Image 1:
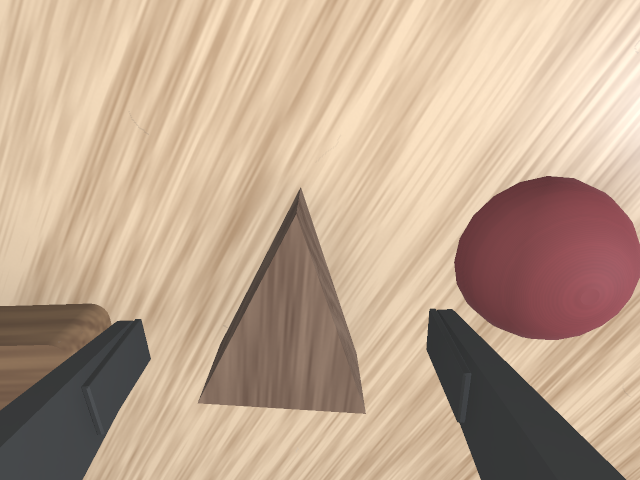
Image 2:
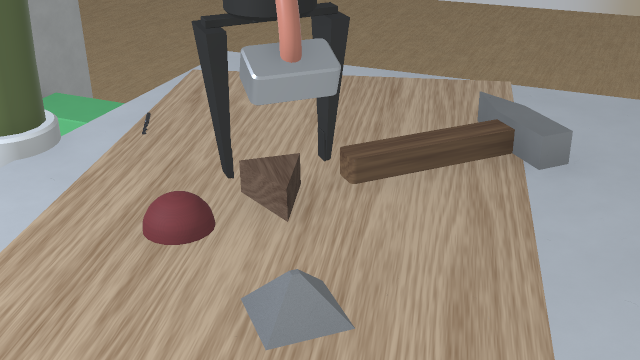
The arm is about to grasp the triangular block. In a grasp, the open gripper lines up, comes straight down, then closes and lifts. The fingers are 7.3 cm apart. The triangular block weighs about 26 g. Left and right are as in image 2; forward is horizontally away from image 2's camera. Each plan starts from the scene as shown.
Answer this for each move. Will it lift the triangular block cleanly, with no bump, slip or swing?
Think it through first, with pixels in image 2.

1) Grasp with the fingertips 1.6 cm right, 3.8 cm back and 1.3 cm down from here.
Open fingertips: (250, 213) and (343, 194)
Their height above the table: 1.9 cm
Way in: clear.
Between the pads: nothing. They close 0.4 cm to the side of it.
Answer: No

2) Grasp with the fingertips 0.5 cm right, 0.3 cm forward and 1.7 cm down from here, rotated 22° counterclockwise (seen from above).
Open fingertips: (249, 199) and (318, 170)
Their height above the table: 1.6 cm
Way in: clear.
The fingers overlap it by 1.3 cm from their tips.
Width at the pads: 3.8 cm
Once gripped, the pads press on it about 20° from head-on.
Weight: about 26 g
Center of mass: (275, 182), 1.0 cm horizontally from the middle of where it's gripped
The pads can hold that.
Answer: Yes

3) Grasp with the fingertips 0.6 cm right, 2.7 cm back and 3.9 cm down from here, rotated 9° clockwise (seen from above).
Open fingertips: (237, 233) and (331, 221)
Their height above the table: -0.6 cm
Way in: a finger hits the table at (237, 230).
Answer: No

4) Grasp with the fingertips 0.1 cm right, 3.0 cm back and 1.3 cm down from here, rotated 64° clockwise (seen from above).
Open fingertips: (243, 186) and (313, 214)
Their height above the table: 1.9 cm
Way in: clear.
The fingers overlap it by 0.9 cm from their tips.
They meet a corner or a slope.
That's too steep for friction to hold.
Answer: No

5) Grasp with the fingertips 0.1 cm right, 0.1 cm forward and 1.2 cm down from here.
Open fingertips: (234, 188) and (322, 171)
Their height above the table: 2.1 cm
Way in: clear.
The fingers overlap it by 0.8 cm from their tips.
Width at the pads: 3.1 cm
Once gripped, the pads press on it about 20° from head-on.
Weight: about 26 g
Center of mass: (275, 182), 0.8 cm horizontally from the middle of where it's gripped
The pads can hold that.
Answer: Yes

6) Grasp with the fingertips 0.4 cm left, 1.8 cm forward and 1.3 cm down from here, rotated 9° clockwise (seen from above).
Open fingertips: (228, 177) and (318, 167)
Their height above the table: 1.9 cm
Way in: clear.
The fingers overlap it by 0.9 cm from their tips.
Width at the pads: 4.5 cm
Once gripped, the pads press on it about 20° from head-on.
Weight: about 26 g
Center of mass: (275, 182), 1.0 cm horizontally from the middle of where it's gripped
The pads can hold that.
Answer: Yes

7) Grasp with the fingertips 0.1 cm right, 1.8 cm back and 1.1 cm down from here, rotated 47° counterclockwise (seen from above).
Open fingertips: (257, 211) and (295, 170)
Their height above the table: 2.1 cm
Way in: a finger hits the triangular block at (289, 161).
Answer: No

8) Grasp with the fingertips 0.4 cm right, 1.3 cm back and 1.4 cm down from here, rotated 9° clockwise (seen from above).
Open fingertips: (234, 196) and (328, 185)
Their height above the table: 1.8 cm
Way in: clear.
The fingers overlap it by 1.0 cm from their tips.
Width at the pads: 1.8 cm
Once gripped, the pads press on it about 20° from head-on.
Weight: about 26 g
Center of mass: (275, 182), 2.3 cm horizontally from the middle of where it's gripped
The pads can hold that.
Answer: Yes
